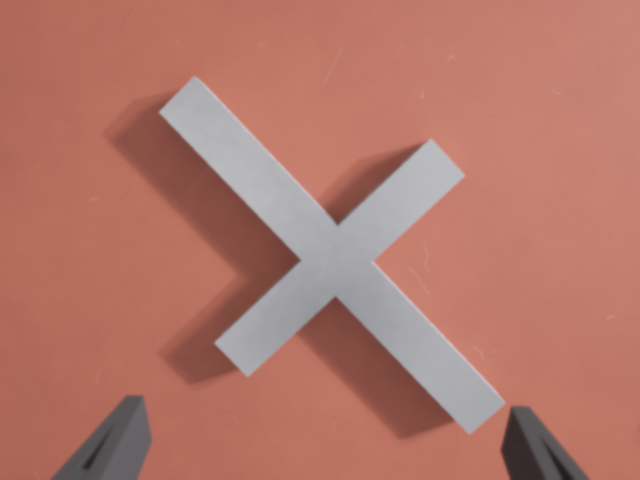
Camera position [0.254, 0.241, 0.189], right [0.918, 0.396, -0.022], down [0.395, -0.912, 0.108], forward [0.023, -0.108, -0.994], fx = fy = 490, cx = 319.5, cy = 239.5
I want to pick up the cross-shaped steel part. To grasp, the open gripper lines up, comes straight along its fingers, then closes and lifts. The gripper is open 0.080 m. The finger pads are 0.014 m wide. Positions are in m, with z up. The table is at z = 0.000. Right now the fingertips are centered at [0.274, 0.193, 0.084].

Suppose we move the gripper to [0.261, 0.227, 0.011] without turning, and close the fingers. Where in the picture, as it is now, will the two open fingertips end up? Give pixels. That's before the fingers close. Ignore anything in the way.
[221, 227] and [441, 232]

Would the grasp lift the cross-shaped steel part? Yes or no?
No

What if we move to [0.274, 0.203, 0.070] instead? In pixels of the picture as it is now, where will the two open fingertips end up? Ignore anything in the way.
[183, 355] and [504, 364]

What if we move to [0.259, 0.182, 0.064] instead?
[109, 394] and [408, 402]

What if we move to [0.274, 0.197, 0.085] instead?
[154, 402] and [515, 412]

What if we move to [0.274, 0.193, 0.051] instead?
[190, 365] and [464, 372]

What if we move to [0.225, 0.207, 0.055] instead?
[41, 255] and [328, 262]

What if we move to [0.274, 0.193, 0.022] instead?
[213, 335] and [442, 341]

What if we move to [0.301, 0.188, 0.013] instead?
[282, 367] and [499, 372]
